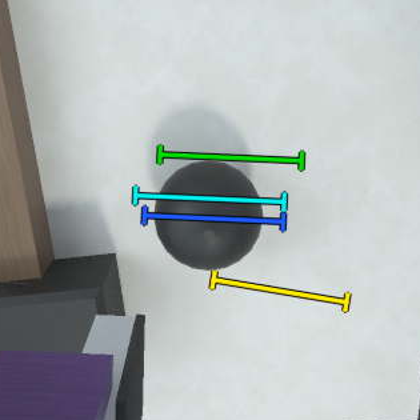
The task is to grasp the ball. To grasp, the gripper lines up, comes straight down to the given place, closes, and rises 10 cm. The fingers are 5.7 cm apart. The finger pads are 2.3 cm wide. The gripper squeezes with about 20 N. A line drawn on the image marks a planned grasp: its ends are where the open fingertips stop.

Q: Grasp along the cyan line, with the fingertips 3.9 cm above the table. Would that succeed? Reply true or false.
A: false
